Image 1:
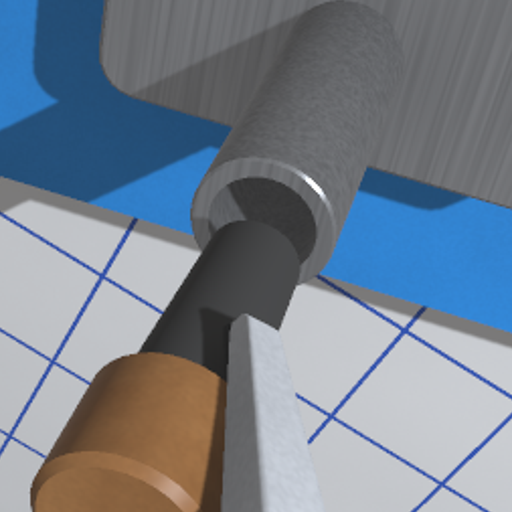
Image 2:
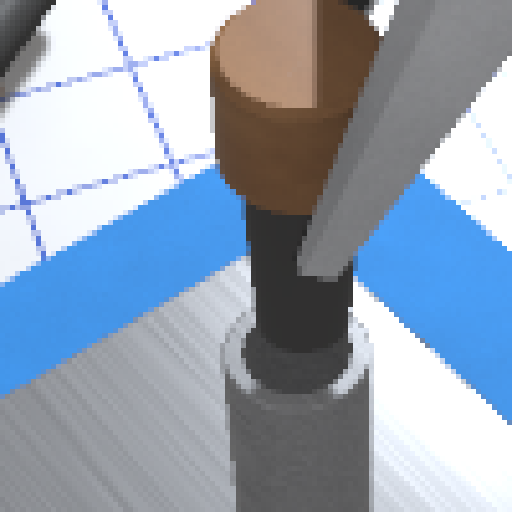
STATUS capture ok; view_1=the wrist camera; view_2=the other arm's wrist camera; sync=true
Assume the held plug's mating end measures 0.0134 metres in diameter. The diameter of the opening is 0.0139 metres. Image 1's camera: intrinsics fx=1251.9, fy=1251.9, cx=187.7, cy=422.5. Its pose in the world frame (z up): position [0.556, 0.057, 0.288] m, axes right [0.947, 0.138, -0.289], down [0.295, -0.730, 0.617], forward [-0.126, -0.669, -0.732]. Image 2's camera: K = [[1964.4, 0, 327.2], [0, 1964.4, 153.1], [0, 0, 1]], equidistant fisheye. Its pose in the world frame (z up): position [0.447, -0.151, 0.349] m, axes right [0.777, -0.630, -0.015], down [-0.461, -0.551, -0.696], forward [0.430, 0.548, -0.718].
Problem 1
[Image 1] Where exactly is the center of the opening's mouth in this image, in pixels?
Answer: (261, 227)

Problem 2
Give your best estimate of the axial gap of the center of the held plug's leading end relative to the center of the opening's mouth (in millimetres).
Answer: 6.9 mm

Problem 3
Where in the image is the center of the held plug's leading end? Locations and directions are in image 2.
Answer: (303, 314)

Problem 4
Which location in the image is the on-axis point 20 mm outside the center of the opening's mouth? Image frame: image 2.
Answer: (292, 244)

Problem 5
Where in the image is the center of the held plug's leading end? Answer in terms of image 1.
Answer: (253, 262)

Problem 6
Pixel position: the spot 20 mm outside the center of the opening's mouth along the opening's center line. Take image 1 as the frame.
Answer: (217, 316)

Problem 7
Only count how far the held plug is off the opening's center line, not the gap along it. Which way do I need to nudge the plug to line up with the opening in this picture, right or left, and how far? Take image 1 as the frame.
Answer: Left, 0.9 mm

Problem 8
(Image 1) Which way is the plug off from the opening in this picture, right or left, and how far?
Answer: Right, 0.9 mm

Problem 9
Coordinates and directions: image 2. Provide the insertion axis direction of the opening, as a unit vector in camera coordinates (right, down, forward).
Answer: [0.02, 0.70, 0.72]

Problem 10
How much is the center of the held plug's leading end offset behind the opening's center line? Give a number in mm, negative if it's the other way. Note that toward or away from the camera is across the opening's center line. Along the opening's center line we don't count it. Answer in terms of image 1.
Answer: 0.4

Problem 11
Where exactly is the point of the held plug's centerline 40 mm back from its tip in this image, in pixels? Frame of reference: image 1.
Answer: (139, 487)

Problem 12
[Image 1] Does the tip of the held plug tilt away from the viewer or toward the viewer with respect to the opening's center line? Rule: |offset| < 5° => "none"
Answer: none

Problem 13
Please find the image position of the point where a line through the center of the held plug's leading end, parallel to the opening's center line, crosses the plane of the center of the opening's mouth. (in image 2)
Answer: (304, 349)

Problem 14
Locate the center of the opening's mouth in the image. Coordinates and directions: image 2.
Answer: (296, 350)

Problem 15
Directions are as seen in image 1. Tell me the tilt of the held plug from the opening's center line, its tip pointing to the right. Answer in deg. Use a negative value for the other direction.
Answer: 1

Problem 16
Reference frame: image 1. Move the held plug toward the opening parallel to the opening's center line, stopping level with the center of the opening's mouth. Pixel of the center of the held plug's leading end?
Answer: (267, 232)

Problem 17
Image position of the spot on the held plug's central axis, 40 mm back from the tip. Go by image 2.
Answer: (298, 90)
